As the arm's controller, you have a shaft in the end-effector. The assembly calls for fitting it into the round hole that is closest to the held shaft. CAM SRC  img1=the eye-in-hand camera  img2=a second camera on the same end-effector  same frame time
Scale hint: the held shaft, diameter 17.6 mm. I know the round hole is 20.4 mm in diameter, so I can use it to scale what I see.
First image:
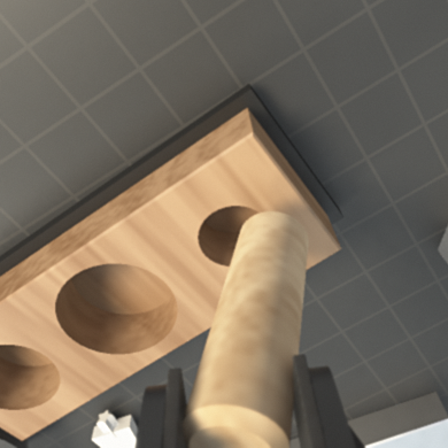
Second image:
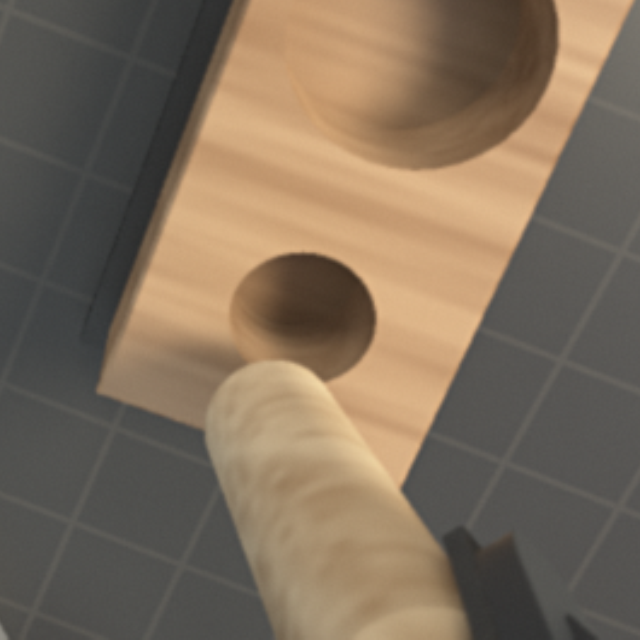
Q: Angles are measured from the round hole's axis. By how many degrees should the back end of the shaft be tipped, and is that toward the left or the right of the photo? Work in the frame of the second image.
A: 11°, toward the left.
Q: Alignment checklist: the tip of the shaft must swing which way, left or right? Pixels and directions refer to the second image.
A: right
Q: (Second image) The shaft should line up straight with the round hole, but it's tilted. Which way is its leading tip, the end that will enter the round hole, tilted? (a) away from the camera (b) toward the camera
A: a
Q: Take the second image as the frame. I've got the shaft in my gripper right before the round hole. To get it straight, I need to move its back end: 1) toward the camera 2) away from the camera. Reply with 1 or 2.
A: 2
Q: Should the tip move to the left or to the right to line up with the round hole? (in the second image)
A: right
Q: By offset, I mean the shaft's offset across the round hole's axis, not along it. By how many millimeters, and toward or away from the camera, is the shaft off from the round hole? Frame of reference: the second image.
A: 10 mm away from the camera.
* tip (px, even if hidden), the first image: (274, 235)
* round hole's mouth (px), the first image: (234, 237)
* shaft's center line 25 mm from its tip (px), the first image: (261, 306)
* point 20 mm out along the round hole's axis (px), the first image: (239, 285)
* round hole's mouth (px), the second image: (302, 319)
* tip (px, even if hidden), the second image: (267, 419)
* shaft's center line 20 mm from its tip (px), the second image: (307, 495)
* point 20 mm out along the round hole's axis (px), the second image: (315, 403)
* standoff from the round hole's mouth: 8 mm
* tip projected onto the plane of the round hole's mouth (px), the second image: (265, 385)
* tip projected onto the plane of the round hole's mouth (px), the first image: (271, 218)
